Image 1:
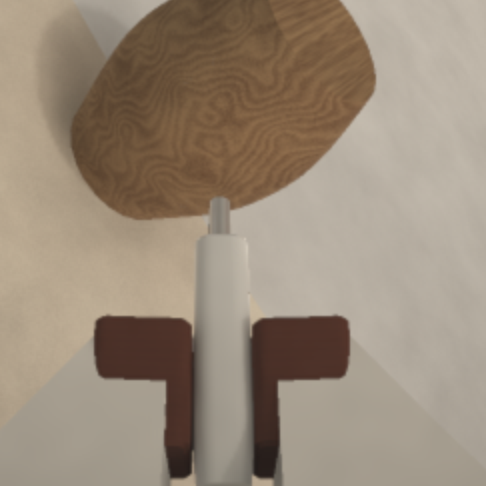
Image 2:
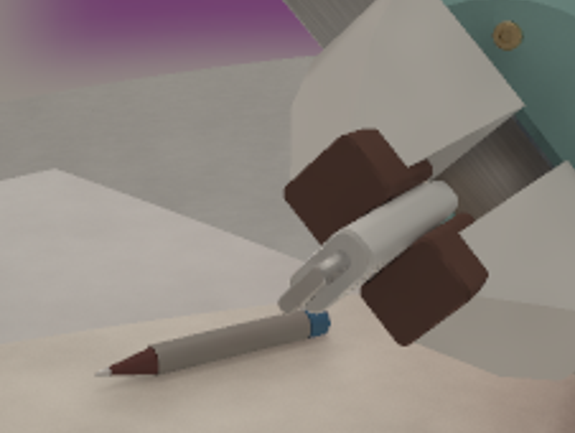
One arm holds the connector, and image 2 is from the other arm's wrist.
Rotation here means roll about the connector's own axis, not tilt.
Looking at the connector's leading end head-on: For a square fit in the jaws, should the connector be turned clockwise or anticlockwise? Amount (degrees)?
Clockwise, 2 deg
